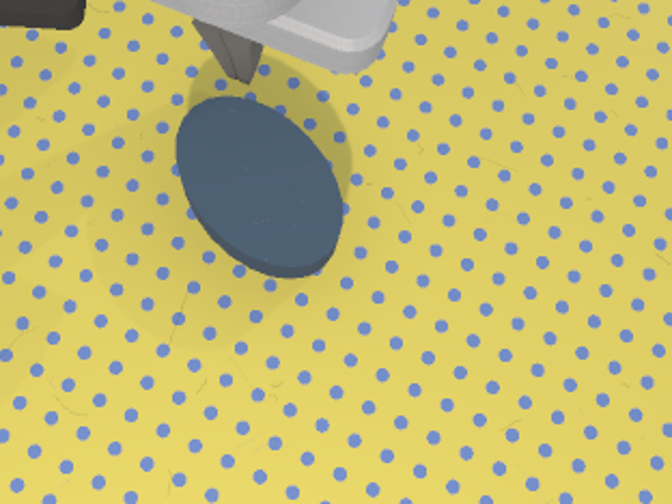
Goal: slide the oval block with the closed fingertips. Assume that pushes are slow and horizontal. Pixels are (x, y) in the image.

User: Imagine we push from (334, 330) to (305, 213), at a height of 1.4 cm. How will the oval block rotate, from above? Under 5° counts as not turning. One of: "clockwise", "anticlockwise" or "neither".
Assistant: anticlockwise

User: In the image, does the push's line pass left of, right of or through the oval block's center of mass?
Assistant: Right of it

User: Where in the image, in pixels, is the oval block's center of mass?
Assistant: (259, 188)
